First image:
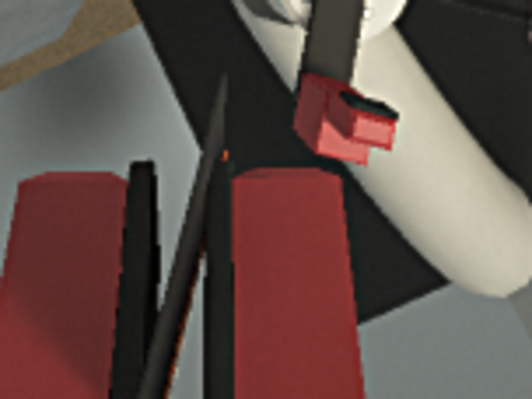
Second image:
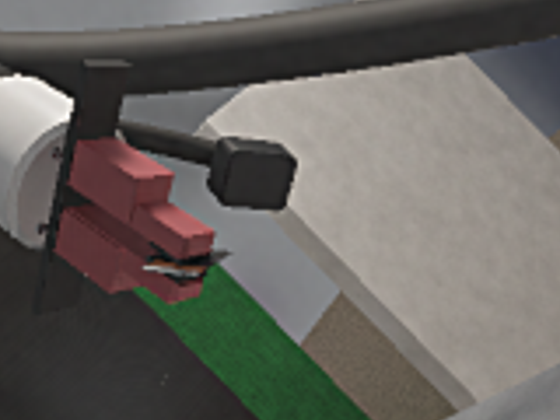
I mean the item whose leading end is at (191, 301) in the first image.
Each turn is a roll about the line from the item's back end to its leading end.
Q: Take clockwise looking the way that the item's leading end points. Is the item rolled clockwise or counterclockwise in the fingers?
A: clockwise
